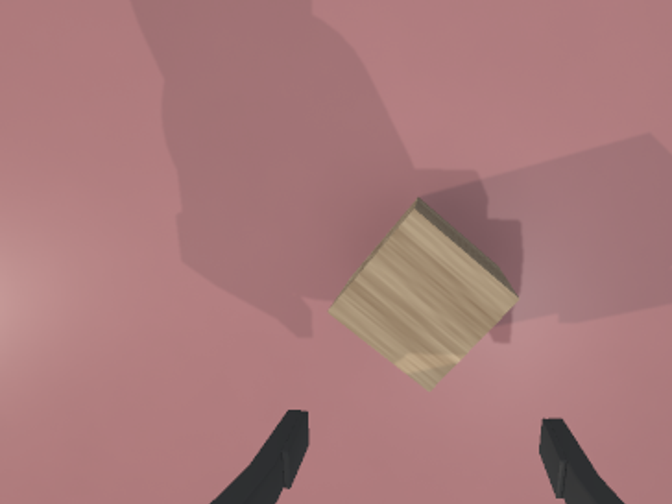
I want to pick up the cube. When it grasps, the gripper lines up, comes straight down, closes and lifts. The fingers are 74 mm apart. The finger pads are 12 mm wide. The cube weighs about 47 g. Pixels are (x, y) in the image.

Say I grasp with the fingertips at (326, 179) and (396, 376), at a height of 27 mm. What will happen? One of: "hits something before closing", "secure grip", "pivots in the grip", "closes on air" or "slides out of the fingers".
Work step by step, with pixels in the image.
Way in: clear.
The fingers overlap it by 16 mm from their tips.
They meet a corner or a slope.
That's too steep for friction to hold.
Answer: slides out of the fingers
